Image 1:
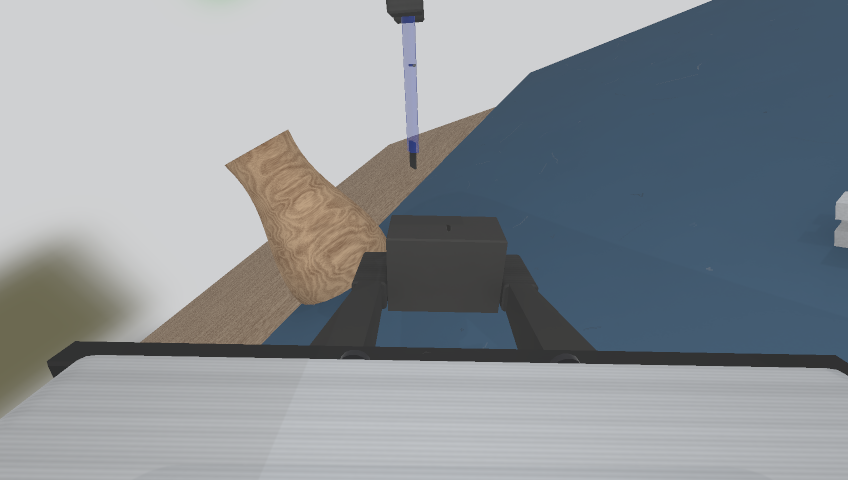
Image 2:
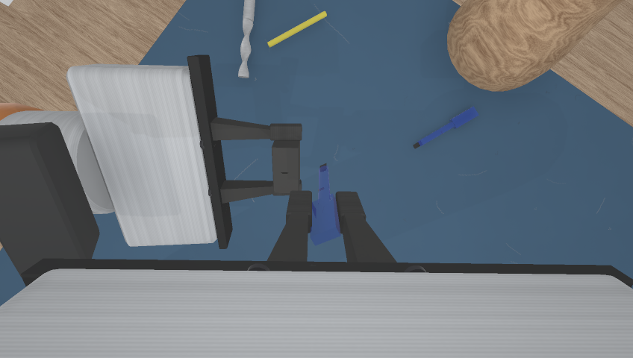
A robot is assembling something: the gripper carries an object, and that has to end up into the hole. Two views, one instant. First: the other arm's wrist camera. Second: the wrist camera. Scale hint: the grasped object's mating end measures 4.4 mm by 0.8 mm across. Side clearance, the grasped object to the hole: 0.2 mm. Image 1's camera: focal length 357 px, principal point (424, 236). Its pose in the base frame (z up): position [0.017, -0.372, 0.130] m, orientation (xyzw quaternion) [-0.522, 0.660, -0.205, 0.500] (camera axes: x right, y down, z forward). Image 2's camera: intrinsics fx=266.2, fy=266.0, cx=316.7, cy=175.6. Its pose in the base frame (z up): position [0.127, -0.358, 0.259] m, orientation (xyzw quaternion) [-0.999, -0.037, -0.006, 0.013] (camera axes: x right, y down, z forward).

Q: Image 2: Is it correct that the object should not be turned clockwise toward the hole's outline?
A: No
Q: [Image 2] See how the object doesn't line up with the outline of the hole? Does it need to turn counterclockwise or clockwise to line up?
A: clockwise
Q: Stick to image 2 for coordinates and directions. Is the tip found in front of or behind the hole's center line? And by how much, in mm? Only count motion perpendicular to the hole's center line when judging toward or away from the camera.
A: 12.3 mm in front
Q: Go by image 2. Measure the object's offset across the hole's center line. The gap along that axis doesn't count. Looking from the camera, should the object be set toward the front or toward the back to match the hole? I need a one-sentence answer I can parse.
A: It should be set toward the back.
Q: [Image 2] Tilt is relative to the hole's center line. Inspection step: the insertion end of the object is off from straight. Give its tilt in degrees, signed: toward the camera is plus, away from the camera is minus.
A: -2°
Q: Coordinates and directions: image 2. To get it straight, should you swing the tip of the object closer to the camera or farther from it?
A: closer
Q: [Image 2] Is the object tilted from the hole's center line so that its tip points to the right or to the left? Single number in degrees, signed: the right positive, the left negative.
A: 2
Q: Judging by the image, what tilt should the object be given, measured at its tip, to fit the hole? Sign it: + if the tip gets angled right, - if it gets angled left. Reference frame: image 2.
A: -2°
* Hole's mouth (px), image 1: (448, 227)
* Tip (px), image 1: (413, 167)
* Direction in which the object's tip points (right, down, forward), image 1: [0.02, 0.88, 0.48]
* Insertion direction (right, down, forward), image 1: [-0.02, 0.89, 0.45]
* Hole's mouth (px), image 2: (284, 173)
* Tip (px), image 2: (323, 164)
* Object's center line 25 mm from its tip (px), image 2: (323, 182)
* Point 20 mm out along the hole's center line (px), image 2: (281, 188)
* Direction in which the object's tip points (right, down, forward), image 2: [0.01, -0.40, 0.92]
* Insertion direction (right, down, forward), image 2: [-0.02, -0.44, 0.90]
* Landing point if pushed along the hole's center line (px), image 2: (322, 158)
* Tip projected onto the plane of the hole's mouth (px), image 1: (413, 197)
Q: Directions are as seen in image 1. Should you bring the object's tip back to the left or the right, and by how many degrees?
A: The left, 2°
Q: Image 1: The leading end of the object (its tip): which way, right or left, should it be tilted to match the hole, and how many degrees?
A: Left, 2°
